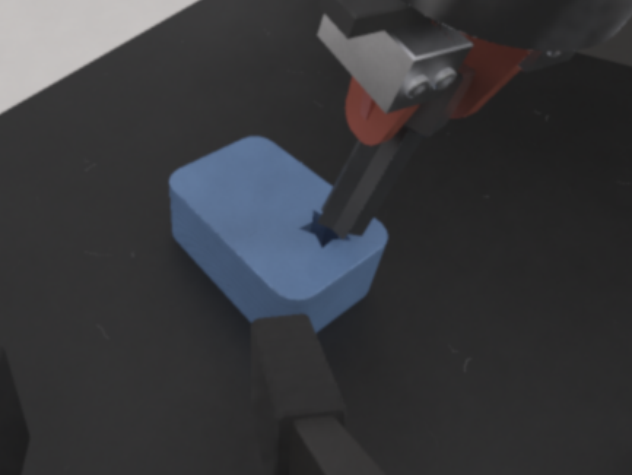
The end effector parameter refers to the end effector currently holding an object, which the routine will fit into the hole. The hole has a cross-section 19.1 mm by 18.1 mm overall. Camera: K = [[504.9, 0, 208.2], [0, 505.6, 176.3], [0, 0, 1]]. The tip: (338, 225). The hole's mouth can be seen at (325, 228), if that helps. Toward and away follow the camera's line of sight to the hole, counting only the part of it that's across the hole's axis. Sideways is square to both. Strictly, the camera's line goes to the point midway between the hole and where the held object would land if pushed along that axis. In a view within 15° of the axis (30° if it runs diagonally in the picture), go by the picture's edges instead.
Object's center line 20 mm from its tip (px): (364, 178)
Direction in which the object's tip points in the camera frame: [-0.32, 0.82, 0.48]
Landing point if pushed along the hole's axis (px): (334, 236)
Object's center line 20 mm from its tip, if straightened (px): (349, 183)

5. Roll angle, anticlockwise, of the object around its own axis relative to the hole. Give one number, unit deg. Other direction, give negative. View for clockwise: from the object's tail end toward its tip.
13

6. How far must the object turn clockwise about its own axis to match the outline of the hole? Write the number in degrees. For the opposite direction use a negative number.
13

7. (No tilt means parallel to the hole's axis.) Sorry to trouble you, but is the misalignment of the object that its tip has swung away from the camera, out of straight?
No

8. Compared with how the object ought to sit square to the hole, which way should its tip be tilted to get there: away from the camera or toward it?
Away from the camera

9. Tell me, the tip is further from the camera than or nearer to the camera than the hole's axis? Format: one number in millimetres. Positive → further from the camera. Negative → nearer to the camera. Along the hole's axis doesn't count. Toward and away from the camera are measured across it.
-2.8

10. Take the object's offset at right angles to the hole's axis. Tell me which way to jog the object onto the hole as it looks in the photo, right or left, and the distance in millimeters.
Left, 3.8 millimeters
